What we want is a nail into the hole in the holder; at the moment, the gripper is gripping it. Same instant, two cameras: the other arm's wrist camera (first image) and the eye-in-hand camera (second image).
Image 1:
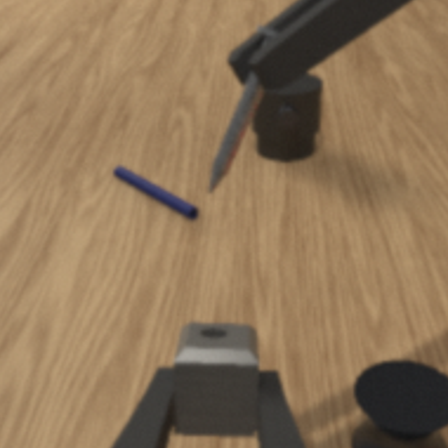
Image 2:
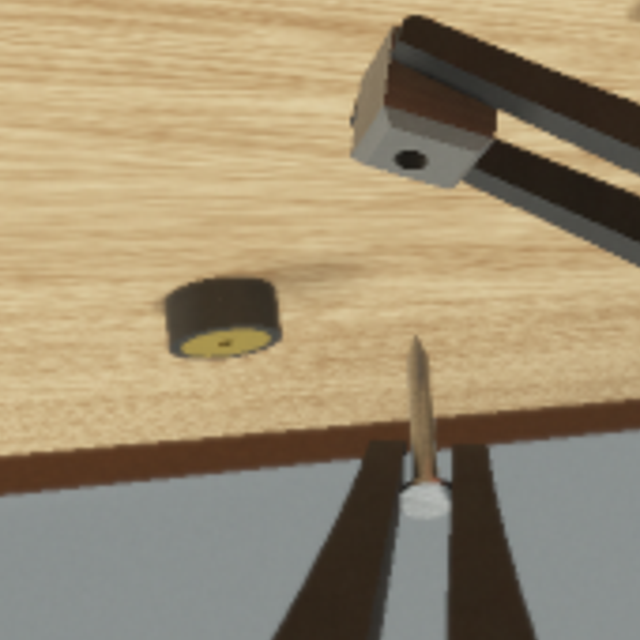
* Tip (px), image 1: [209, 193]
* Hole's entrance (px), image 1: [213, 333]
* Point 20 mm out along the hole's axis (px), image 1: [216, 226]
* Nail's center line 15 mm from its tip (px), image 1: [245, 109]
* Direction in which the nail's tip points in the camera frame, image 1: [-0.40, 0.88, 0.26]
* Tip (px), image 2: [416, 335]
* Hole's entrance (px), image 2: [410, 160]
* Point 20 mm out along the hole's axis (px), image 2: [397, 283]
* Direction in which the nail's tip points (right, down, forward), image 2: [-0.07, -0.69, 0.72]
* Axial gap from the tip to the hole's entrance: 26.5 mm
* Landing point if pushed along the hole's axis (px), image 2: [431, 171]
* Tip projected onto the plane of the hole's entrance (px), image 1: [206, 340]
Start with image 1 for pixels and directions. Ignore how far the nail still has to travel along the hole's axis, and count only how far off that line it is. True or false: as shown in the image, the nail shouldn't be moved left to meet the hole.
True
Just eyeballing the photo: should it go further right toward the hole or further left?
It should go further right.
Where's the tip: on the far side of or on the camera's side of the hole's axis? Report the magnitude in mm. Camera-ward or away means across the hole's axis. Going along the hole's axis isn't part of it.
3.7 mm to the camera's side
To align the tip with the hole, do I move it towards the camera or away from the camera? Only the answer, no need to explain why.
Away
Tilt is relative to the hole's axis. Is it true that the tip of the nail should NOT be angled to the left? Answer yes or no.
yes
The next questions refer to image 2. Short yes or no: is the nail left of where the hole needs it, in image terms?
No
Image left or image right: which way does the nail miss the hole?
Image right
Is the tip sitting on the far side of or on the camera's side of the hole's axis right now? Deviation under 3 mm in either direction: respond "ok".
ok
